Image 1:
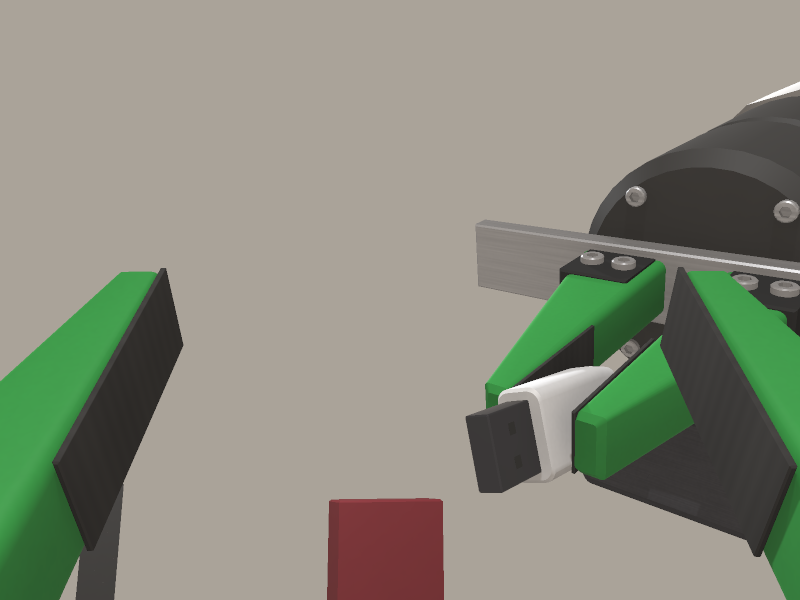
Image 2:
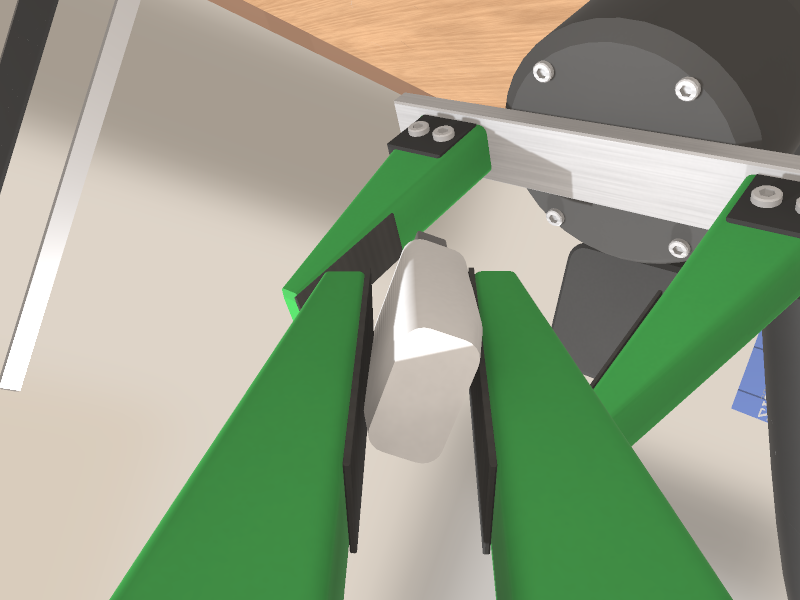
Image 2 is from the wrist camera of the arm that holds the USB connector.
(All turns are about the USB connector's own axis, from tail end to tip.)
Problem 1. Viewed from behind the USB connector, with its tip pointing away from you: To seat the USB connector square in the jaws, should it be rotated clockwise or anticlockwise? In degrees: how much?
anticlockwise, 20°
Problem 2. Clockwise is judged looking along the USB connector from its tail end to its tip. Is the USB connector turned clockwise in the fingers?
yes
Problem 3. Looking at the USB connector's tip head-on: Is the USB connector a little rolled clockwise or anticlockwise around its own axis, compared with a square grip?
anticlockwise
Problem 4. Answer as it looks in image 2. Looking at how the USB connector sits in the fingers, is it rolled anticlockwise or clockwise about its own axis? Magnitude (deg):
clockwise, 20°
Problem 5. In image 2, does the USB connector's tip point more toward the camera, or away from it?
away
